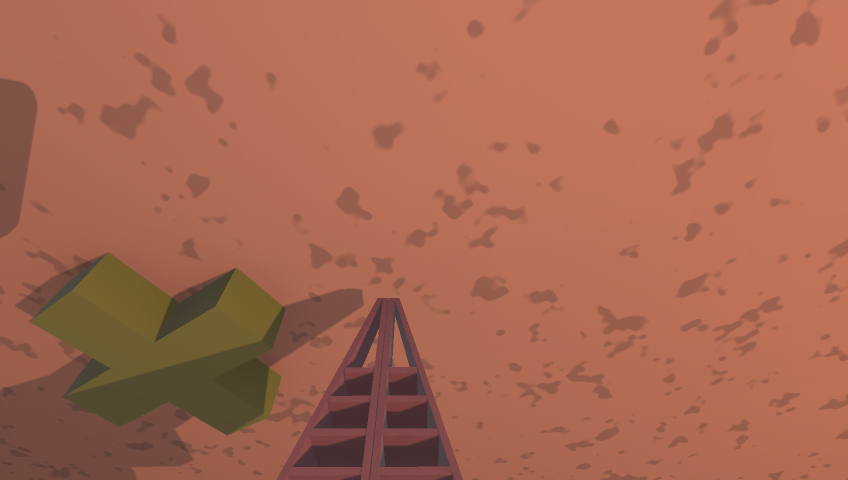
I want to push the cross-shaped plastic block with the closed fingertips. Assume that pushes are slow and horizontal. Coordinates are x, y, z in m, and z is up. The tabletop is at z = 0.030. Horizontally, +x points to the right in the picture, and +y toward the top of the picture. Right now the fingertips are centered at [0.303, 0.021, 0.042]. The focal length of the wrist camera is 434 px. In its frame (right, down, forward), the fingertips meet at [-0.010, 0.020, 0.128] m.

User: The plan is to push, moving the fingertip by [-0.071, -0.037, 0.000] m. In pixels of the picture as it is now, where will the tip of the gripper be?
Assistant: [187, 385]

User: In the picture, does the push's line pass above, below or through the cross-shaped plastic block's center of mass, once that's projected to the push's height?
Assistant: Below it

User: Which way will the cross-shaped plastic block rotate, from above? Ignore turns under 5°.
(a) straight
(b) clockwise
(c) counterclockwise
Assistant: b

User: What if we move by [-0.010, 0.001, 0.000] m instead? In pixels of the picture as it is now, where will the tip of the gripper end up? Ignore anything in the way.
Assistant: [355, 303]

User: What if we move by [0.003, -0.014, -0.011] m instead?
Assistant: [400, 312]
